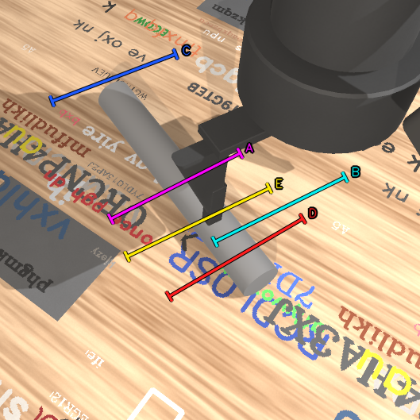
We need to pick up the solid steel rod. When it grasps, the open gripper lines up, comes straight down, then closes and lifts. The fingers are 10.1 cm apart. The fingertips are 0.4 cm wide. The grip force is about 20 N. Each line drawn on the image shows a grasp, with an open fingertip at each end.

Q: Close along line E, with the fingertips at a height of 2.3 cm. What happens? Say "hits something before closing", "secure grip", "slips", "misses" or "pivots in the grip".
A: slips
